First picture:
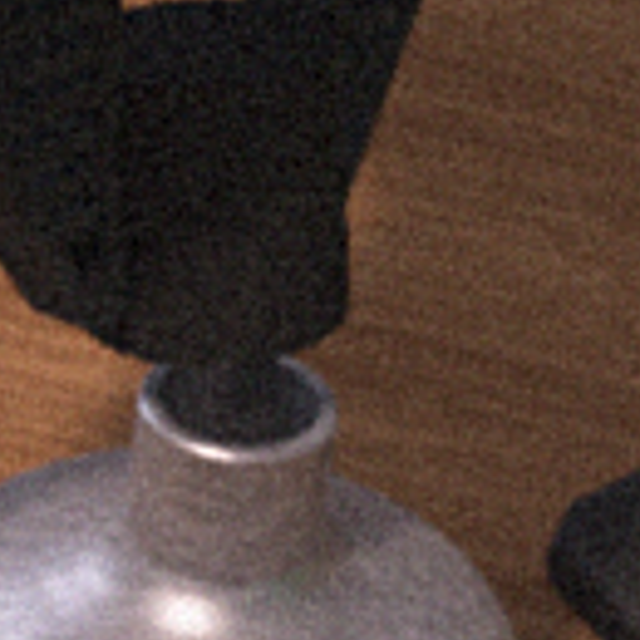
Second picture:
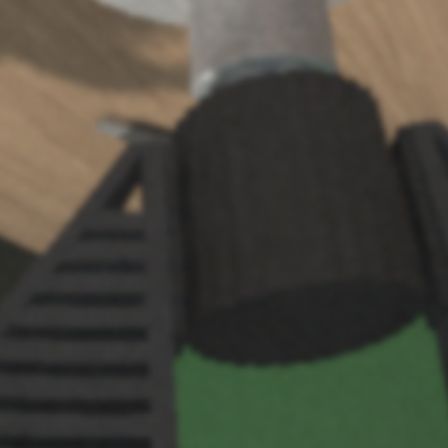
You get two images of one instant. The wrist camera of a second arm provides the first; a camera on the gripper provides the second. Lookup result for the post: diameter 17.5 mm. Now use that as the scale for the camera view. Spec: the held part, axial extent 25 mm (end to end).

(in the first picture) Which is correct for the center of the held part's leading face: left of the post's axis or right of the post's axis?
left

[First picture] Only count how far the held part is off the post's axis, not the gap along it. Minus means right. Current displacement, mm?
3.0 mm

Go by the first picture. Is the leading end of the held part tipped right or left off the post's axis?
right

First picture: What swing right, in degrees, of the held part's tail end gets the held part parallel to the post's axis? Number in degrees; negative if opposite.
9

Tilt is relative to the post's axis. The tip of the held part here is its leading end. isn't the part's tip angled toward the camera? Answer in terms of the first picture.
yes

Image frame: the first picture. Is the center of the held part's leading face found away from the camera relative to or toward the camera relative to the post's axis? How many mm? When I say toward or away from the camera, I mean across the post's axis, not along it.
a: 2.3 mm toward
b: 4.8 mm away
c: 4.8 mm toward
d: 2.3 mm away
d

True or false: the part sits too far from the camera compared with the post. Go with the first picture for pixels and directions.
True

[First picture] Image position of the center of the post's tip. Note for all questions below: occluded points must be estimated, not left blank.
(239, 398)

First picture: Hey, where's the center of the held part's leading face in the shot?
(216, 310)

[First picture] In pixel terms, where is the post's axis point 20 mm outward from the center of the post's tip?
(265, 200)

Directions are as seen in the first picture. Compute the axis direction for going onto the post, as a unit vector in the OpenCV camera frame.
[-0.12, 0.90, 0.42]

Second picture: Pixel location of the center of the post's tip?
(266, 89)

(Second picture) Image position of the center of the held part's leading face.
(276, 131)

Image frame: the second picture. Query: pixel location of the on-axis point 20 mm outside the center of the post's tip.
(282, 245)

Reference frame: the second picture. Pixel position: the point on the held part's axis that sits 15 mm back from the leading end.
(294, 245)

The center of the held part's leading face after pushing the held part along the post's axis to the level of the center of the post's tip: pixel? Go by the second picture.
(270, 76)

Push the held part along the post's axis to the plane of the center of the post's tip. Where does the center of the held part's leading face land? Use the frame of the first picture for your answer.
(207, 379)
